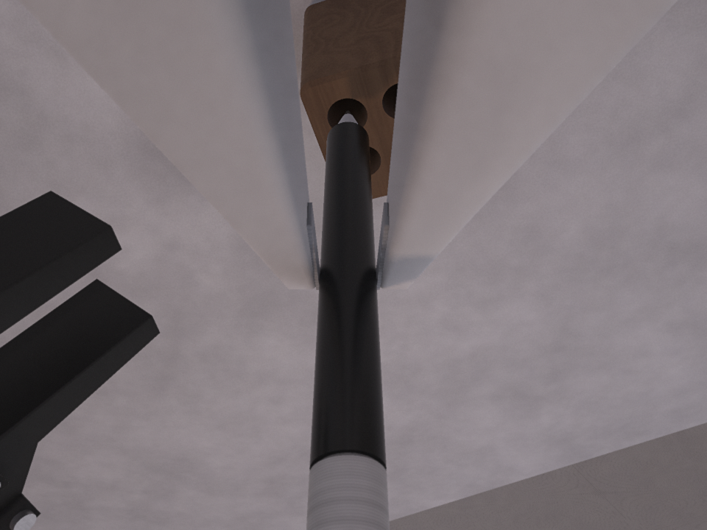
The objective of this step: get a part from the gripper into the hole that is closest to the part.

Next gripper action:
Tilt the part's rear end 3° away from the camera, pivoting on its leading end. Shift the part 0.0052 m away from the camera. Then push it straight in.
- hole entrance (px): (347, 116)
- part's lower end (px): (348, 112)
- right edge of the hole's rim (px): (367, 115)
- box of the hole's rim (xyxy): [327, 98, 367, 134]
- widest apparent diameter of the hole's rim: 40 px
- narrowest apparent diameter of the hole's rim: 36 px
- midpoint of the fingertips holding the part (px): (348, 280)
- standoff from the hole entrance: 0.0062 m
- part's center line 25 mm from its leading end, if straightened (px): (350, 155)
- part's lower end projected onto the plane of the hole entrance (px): (347, 103)
